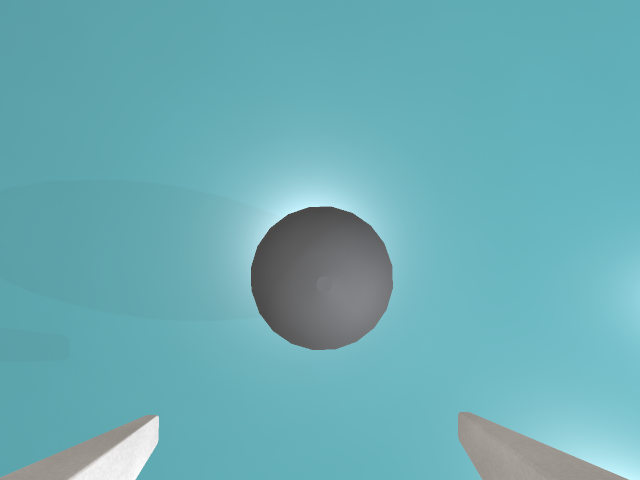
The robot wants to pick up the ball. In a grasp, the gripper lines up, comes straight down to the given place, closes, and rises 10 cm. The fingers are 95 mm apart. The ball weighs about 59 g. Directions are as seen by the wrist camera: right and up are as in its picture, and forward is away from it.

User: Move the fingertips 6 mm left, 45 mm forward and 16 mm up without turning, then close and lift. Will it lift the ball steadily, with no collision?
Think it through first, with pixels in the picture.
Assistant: Open fingertips: (190, 339) and (405, 338)
Their height above the table: 16 mm
Way in: clear.
The fingers overlap it by 28 mm from their tips.
They only catch its edge, so the first finger pushes it aside.
Answer: No.
